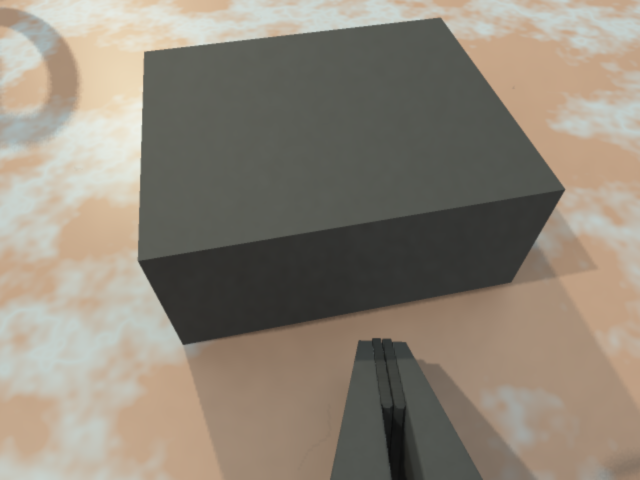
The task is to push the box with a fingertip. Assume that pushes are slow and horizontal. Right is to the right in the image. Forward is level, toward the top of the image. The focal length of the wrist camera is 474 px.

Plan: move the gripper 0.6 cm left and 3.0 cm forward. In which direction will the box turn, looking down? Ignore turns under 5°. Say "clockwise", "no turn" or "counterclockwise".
no turn

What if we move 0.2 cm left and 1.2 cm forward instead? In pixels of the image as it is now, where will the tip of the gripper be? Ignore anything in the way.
(368, 320)

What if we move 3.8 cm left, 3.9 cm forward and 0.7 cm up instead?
(212, 206)

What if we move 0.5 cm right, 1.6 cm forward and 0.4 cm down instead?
(393, 313)

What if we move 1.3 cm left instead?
(315, 373)
